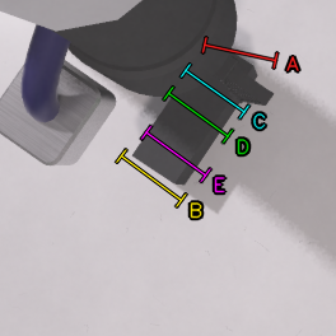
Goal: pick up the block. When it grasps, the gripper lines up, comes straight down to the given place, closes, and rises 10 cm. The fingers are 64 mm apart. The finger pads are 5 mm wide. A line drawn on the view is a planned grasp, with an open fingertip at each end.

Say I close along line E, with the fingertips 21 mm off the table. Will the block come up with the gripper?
Yes.
